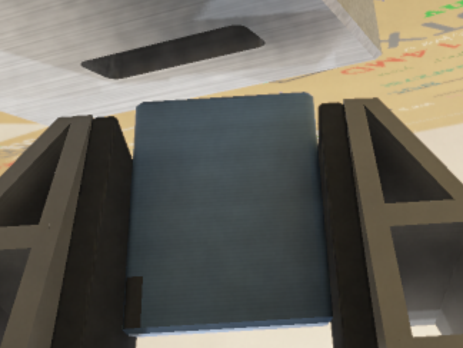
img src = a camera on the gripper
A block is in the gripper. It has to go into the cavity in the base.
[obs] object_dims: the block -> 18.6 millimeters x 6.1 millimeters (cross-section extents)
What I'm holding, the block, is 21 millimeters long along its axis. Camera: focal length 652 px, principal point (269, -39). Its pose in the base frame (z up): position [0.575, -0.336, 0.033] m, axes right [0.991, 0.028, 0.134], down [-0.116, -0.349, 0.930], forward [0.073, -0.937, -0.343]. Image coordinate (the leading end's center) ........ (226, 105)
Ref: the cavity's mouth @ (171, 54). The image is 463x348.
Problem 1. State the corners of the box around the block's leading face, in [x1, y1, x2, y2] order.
[138, 91, 309, 118]
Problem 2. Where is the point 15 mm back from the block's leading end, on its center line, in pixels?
(228, 257)
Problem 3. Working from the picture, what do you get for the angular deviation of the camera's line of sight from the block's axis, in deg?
70
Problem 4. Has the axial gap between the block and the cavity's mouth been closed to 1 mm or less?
No
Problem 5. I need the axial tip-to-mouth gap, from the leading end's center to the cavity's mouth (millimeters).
4.3
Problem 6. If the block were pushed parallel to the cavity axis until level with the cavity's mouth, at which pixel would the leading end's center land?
(224, 67)
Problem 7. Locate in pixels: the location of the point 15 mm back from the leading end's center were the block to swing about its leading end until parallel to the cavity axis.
(232, 257)
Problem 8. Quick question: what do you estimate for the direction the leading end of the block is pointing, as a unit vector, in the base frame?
[0.09, -0.20, -0.98]
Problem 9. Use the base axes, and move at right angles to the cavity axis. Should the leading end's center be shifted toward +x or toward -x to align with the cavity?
-x
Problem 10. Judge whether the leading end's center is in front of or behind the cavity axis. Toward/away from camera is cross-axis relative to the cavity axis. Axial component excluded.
Behind
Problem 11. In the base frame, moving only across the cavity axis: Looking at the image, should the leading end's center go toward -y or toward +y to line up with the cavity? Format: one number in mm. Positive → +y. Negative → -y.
+4.9
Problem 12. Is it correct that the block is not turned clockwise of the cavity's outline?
No
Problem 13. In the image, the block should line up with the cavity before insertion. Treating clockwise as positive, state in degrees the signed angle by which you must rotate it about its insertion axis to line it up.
-21°
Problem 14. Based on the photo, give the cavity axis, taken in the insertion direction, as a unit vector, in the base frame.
[0.07, -0.15, -0.99]
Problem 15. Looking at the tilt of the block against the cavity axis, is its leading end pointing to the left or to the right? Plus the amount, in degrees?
1° right
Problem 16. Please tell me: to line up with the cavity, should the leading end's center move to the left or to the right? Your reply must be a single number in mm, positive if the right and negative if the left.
-5.6
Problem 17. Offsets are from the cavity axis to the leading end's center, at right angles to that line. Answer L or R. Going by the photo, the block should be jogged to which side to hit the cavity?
L
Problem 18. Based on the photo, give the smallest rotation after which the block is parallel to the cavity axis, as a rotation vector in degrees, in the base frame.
[3, 1, 0]
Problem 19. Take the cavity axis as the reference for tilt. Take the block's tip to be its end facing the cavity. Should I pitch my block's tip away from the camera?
No.
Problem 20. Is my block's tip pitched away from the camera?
Yes.
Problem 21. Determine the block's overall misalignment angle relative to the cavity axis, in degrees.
3
